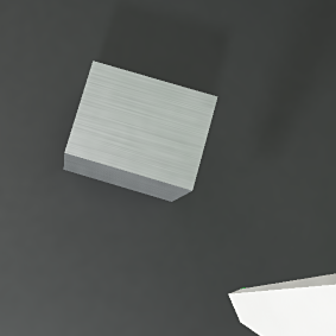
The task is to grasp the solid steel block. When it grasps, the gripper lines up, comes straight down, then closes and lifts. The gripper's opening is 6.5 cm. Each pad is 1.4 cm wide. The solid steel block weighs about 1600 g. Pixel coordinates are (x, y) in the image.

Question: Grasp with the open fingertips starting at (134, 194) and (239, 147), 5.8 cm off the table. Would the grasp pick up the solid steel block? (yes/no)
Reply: no
